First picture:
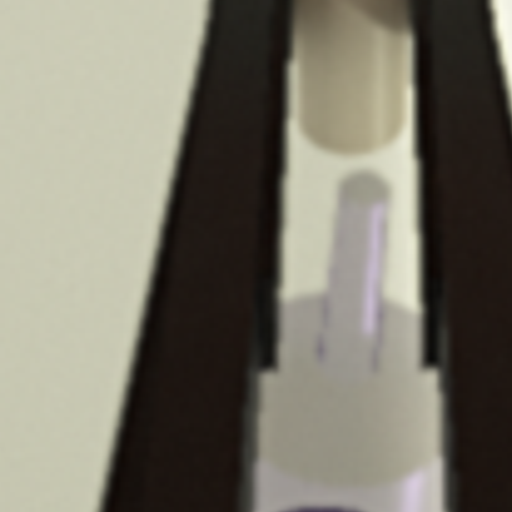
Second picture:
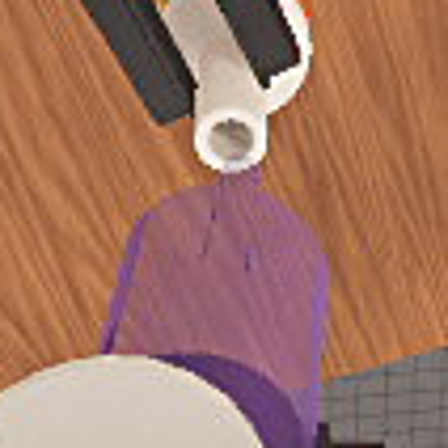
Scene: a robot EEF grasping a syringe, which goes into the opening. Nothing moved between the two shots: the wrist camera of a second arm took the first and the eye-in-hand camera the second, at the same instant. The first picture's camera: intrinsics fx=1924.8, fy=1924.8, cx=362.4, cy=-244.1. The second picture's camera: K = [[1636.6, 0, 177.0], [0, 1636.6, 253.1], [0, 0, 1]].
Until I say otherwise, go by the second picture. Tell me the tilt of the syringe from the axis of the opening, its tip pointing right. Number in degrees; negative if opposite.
5

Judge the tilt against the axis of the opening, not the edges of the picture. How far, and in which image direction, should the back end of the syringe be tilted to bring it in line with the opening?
5° to the right

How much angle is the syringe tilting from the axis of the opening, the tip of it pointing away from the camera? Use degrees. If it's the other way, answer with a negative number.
0
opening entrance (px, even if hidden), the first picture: (351,116)
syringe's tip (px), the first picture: (365,187)
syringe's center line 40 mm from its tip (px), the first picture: (334,498)
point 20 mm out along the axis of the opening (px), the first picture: (351,283)
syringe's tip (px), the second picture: (240,169)
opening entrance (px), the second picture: (231,140)
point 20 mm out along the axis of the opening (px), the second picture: (230,219)
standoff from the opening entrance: 8 mm
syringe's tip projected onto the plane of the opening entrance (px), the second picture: (240,137)
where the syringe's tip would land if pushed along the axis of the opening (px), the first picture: (365,114)
